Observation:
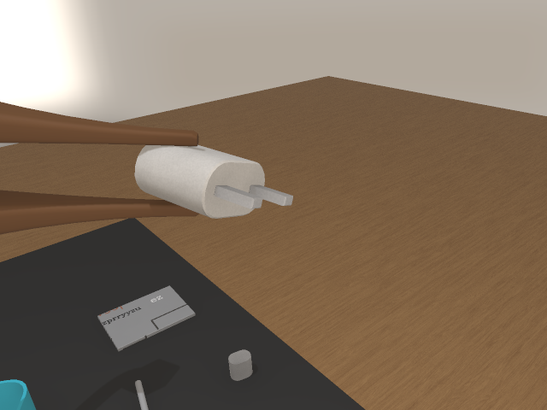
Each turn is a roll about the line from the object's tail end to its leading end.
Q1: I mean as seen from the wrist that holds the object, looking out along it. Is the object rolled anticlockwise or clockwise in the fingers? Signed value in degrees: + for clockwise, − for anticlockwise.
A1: -18

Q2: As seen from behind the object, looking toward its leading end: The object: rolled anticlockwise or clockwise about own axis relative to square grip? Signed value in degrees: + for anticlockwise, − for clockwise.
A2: 18
